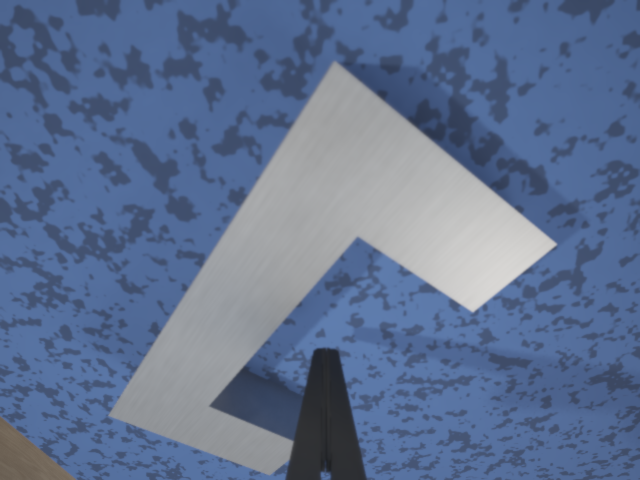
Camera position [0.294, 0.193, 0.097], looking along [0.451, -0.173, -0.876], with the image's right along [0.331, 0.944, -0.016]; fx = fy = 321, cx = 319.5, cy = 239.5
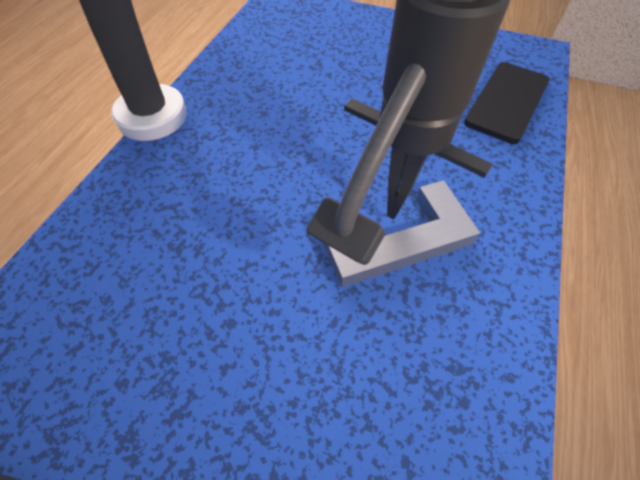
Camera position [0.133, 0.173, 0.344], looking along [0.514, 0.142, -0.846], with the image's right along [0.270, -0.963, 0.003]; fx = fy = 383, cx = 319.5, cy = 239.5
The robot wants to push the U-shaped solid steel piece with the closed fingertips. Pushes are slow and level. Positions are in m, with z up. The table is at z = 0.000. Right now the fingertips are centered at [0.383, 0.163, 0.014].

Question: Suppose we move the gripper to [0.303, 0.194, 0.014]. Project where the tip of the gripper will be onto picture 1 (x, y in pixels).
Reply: [338, 101]

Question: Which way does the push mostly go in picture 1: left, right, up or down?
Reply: up

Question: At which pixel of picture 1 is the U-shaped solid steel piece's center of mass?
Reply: [272, 312]

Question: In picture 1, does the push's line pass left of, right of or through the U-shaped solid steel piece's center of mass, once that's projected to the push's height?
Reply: Right of it

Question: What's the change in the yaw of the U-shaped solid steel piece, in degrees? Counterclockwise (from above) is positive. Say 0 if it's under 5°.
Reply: 17
